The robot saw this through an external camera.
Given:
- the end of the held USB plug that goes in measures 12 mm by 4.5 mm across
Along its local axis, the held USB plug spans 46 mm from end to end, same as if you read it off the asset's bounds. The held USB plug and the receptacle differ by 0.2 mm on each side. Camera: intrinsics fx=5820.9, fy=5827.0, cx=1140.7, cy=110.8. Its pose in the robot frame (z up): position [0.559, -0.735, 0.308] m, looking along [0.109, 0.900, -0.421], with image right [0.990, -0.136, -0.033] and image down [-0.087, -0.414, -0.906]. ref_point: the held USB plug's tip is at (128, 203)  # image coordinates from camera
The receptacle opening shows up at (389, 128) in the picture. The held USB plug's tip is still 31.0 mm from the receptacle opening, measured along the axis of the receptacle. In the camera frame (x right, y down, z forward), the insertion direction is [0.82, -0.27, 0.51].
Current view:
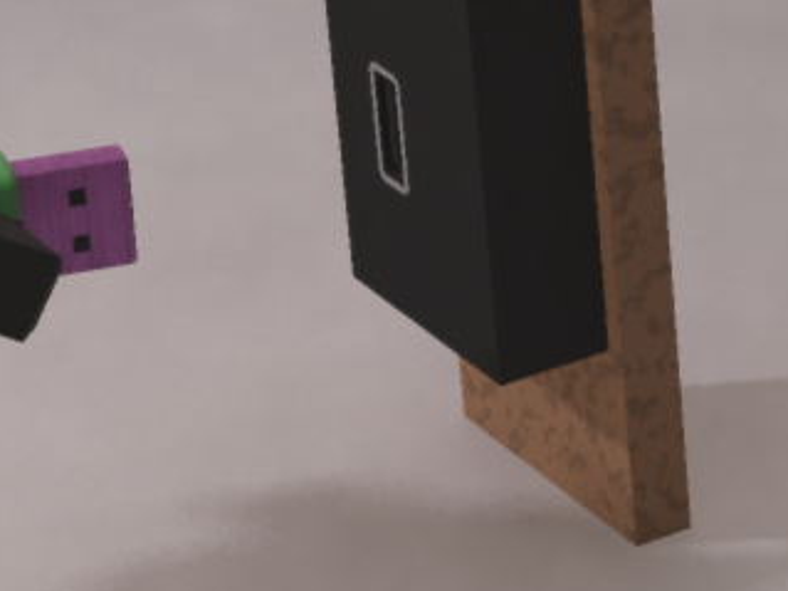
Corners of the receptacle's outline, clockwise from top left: (373, 68), (395, 83), (405, 188), (383, 172)
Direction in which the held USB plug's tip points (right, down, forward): [0.93, -0.16, 0.33]
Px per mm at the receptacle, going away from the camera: 3.7
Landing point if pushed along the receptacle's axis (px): (391, 124)
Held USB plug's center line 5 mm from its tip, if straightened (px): (85, 216)

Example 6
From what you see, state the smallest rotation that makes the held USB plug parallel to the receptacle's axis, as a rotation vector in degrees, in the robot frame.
[1, -1, 13]

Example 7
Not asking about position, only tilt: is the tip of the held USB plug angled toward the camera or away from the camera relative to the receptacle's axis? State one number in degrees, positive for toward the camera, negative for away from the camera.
11

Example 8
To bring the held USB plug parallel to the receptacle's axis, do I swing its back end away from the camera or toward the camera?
Toward

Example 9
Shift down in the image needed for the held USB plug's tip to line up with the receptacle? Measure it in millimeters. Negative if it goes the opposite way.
0.4

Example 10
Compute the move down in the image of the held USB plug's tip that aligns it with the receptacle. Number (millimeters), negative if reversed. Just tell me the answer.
0.4

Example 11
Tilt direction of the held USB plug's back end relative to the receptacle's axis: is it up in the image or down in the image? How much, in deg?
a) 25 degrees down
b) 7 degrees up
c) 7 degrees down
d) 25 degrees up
b

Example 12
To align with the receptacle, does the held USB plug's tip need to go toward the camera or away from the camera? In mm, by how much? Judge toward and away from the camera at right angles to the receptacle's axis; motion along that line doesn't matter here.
Away, 0.8 mm

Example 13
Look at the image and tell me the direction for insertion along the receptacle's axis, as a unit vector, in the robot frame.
[0.89, 0.46, 0.00]

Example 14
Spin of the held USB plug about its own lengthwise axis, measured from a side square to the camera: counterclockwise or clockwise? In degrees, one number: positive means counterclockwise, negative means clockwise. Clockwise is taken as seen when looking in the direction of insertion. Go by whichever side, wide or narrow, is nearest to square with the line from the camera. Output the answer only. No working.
-24
